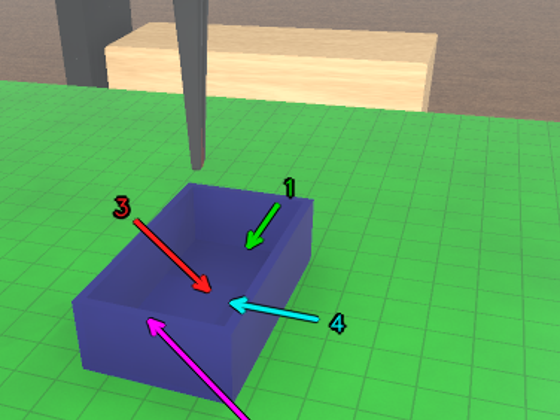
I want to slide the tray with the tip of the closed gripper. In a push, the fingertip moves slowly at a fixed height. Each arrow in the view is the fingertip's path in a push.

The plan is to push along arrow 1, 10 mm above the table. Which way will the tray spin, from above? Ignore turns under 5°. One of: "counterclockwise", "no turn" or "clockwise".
no turn
